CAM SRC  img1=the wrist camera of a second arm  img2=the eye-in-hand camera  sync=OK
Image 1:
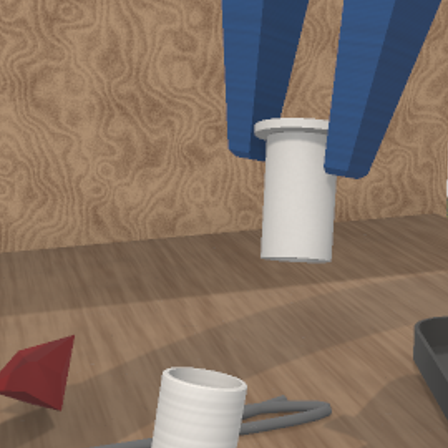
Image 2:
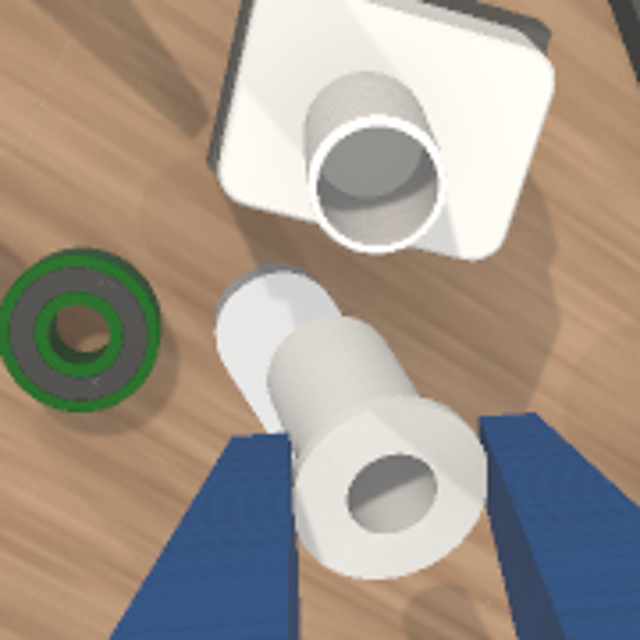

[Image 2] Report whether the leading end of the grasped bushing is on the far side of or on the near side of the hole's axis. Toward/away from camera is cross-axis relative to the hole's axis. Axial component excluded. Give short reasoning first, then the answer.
Image 2: leading end at (330, 375), hole at (378, 187)
Image 1: leading end at (295, 259), hole at (205, 377)
Let g be the gap along the axis, d the offset away from image 2's camera, and s the offset to the right in image 2
s ≈ -10.5 mm
In image 2 it looks 22.4 mm out along the axis: 0.29 g + 0.95 d + 0.09 s = 22.4
In image 1 it looks 31.8 mm out along the axis: 0.98 g + 0.17 d + 0.12 s = 31.8
Solving: g = 31.1 mm, d = 15.1 mm
Final answer: far side
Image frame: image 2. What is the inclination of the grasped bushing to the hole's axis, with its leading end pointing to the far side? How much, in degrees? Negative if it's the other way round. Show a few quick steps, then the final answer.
Leading end at (330, 375)
30 mm back along its center line: (390, 491)
If it were straight, that would be at (340, 487)
The difference has a component of 14.3 px to the far side
At about 7.66 px/mm, that's 14.3 / 7.66 = 1.9 mm
Its back end leans asin(1.9 / 30) = 4° that way, so its leading end points to the near side
Final answer: -4
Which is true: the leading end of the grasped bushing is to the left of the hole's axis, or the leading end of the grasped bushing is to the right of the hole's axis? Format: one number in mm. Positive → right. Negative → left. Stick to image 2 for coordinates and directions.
-10.5
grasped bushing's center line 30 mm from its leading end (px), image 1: (303, 131)
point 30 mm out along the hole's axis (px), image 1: (225, 254)
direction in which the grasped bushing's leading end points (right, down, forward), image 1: [-0.05, 0.99, 0.16]
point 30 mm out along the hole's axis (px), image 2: (394, 255)
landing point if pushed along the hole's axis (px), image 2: (323, 290)
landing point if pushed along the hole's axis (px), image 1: (273, 384)
